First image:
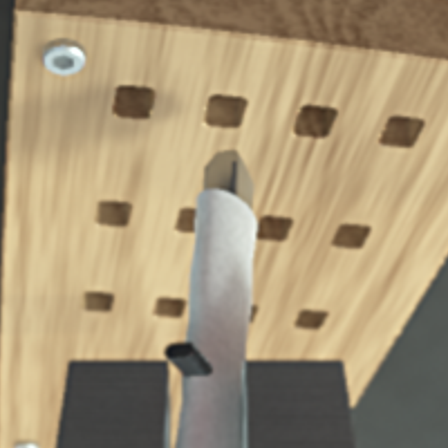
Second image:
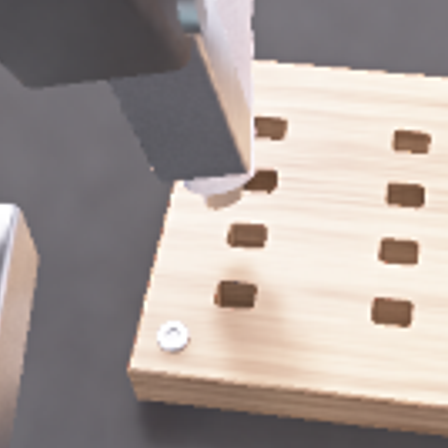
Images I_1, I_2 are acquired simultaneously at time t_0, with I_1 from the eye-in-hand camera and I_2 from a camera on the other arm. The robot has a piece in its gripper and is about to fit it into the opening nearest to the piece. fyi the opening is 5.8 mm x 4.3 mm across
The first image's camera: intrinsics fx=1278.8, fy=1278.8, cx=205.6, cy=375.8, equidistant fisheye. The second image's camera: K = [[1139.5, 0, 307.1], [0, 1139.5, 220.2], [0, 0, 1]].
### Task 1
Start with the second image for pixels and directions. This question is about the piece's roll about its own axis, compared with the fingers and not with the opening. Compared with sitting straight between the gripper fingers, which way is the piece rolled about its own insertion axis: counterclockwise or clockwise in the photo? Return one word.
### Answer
counterclockwise

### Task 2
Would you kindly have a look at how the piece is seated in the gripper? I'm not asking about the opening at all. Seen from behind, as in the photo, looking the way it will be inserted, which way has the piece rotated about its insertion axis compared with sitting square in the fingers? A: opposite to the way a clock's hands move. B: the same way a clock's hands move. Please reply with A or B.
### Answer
A

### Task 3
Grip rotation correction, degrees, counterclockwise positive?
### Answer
-21.0°

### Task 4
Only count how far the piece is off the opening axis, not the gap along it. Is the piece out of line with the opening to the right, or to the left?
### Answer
left

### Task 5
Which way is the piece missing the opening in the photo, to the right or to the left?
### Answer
It's missing it to the left.

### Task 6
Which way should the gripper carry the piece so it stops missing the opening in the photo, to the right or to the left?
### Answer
It should carry it to the right.

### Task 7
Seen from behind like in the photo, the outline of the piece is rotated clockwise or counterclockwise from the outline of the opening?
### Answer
counterclockwise

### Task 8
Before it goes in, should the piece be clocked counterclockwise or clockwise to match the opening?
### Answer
clockwise

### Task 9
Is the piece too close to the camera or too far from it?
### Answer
Too far

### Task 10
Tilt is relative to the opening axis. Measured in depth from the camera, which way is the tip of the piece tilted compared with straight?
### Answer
Away from the camera
